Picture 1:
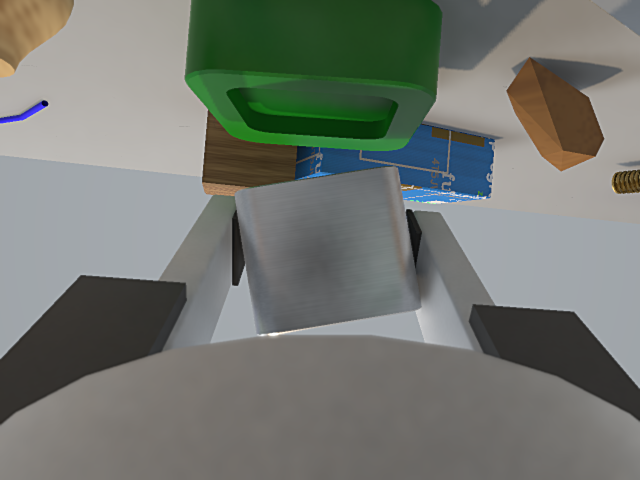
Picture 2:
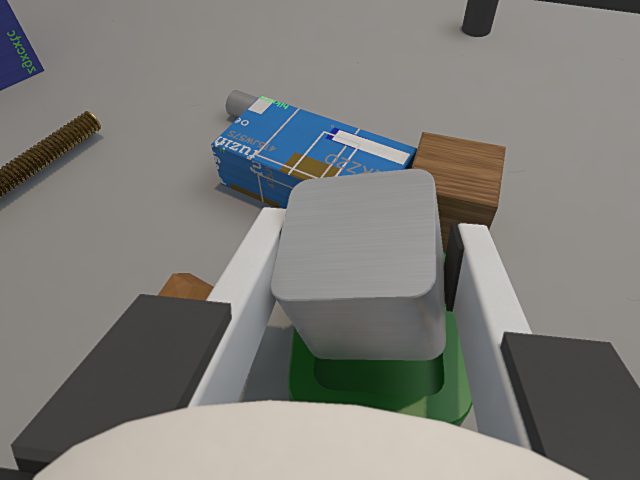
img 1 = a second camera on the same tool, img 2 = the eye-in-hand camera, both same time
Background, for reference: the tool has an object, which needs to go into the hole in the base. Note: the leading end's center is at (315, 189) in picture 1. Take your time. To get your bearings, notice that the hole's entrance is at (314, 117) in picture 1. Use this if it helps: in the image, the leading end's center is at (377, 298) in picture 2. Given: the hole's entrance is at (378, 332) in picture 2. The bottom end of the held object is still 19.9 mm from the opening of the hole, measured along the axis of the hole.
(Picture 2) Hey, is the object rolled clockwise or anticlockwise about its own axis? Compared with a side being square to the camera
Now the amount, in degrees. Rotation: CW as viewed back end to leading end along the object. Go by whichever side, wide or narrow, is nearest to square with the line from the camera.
Clockwise, 19.7°
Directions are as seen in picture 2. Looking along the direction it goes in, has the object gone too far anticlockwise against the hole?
No
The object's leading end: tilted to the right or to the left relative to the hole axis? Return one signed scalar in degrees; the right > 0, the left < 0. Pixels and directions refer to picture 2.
+13.5
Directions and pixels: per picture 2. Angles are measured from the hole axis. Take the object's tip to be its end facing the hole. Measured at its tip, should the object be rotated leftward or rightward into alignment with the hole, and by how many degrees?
Leftward, 13.5°
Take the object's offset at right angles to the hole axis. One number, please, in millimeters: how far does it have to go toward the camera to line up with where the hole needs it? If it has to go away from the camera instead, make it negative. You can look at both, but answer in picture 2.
+1.5 mm
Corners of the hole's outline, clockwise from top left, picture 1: (220, 85), (402, 98), (383, 140), (251, 131)
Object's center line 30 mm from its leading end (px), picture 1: (332, 295)
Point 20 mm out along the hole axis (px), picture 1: (308, 188)
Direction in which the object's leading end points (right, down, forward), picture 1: [-0.16, -0.99, 0.05]
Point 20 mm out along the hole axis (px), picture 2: (383, 303)
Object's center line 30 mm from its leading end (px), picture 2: (358, 242)
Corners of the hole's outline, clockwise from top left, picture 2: (321, 277), (437, 283), (446, 397), (311, 388)
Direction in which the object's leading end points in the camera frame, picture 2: [0.26, 0.60, 0.76]
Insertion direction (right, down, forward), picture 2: [0.03, 0.61, 0.79]
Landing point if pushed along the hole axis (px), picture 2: (373, 327)
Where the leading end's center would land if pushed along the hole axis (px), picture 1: (320, 119)
